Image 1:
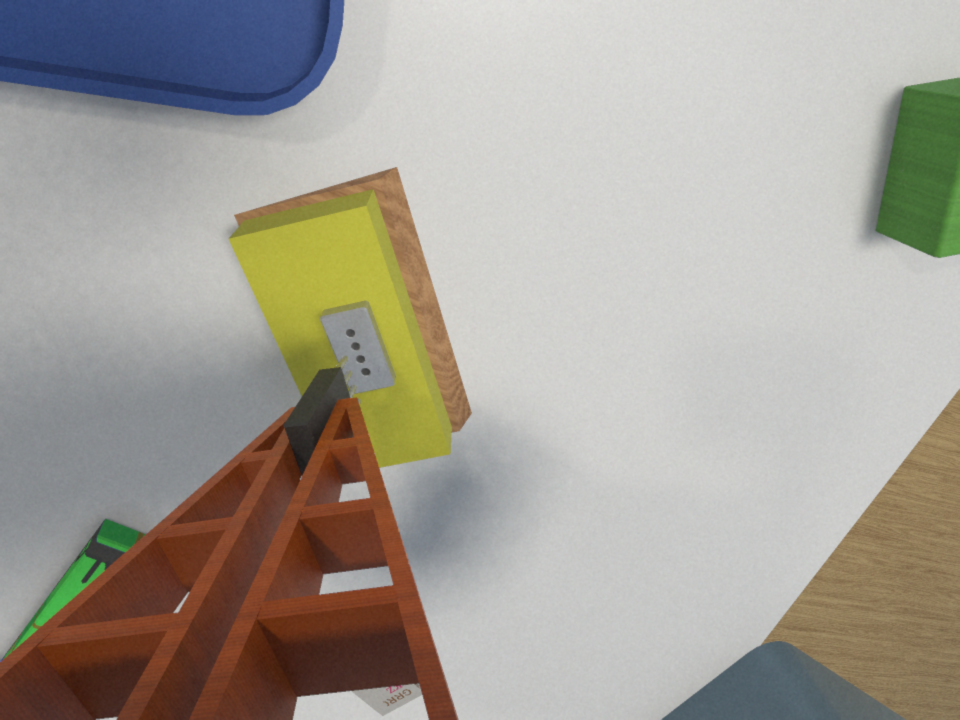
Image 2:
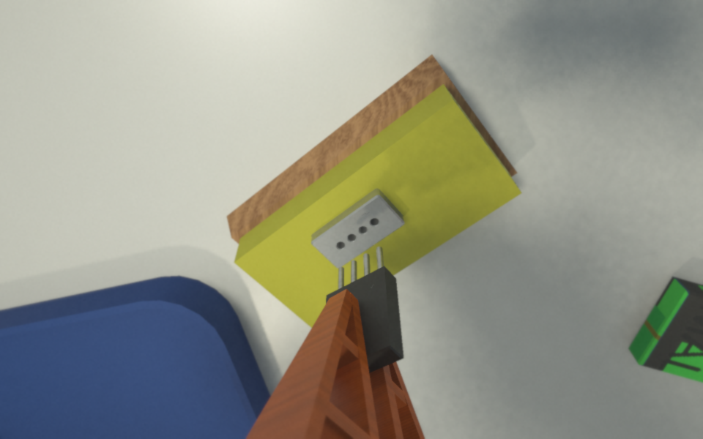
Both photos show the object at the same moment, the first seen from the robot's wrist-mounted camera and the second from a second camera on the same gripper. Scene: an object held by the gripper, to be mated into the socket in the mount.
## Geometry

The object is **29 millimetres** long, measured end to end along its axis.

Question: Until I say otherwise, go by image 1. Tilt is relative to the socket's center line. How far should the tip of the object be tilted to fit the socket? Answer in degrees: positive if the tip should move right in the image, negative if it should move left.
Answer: -7°

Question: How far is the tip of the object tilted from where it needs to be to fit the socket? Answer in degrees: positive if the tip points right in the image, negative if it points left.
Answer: +7°

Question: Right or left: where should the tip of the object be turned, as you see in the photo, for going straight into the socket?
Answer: left

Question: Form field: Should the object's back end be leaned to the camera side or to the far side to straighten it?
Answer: The back end should be leaned 3° to the far side.

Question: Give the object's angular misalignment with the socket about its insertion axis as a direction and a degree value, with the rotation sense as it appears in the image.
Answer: clockwise 3 deg
